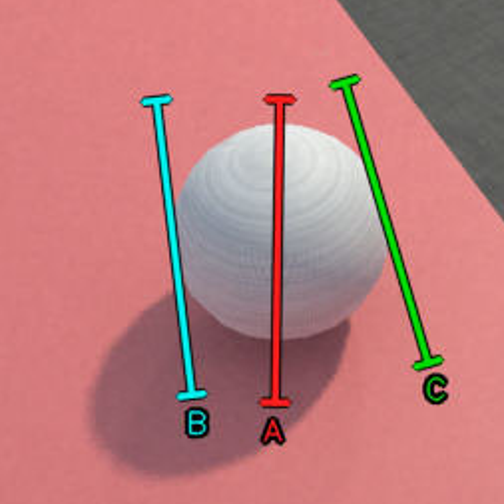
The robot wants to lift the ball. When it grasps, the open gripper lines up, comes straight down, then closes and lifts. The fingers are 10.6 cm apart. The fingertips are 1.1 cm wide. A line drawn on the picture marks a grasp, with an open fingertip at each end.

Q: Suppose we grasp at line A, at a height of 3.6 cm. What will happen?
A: It's held firmly, and lifts cleanly.
